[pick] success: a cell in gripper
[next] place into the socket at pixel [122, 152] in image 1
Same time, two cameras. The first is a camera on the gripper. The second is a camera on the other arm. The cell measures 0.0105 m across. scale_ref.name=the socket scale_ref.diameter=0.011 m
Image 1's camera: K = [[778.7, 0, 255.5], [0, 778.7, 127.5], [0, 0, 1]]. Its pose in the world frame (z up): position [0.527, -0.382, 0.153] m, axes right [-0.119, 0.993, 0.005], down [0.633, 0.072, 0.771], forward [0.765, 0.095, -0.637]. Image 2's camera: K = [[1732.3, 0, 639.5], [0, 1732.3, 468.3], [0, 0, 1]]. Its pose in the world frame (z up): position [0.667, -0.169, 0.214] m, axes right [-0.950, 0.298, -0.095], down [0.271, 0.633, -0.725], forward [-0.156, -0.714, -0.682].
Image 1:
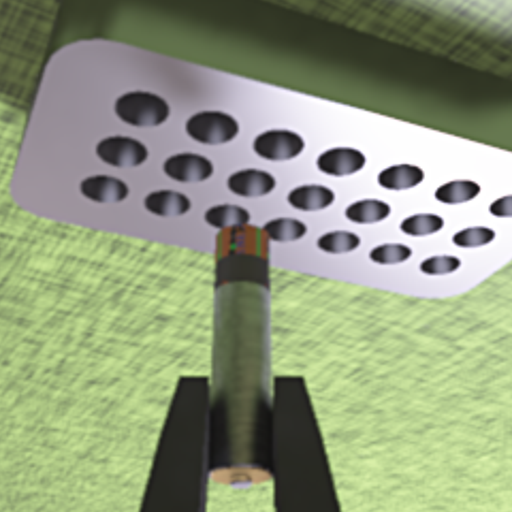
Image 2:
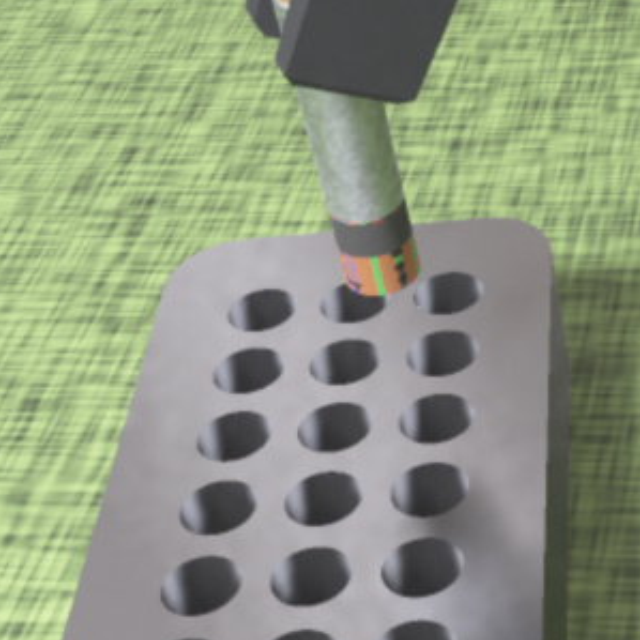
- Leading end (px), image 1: [242, 236]
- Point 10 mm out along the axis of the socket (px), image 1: [116, 190]
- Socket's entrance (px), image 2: [354, 301]
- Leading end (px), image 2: [383, 274]
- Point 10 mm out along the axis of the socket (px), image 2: [341, 250]
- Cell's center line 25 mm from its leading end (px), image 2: [346, 119]
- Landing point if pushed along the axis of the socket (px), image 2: [412, 391]
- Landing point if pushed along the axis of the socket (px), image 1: [243, 148]
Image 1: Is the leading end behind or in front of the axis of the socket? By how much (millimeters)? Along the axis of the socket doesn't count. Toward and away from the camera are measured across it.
In front, 3.9 mm
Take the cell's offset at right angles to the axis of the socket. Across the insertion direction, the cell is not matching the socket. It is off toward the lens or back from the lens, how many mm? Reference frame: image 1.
Toward the lens, 3.9 mm.
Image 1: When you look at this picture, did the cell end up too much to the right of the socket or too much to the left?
right
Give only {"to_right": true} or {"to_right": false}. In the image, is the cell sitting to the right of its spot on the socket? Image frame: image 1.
{"to_right": true}
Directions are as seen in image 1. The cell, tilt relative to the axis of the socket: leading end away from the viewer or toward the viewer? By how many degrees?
0 degrees
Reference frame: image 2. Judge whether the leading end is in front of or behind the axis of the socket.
In front
